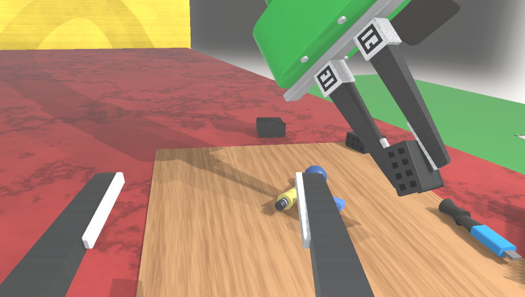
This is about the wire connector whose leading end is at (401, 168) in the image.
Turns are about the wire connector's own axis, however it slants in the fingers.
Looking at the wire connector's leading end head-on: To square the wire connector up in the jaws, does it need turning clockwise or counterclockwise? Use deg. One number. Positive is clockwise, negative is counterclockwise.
-9
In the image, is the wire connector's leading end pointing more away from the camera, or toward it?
toward
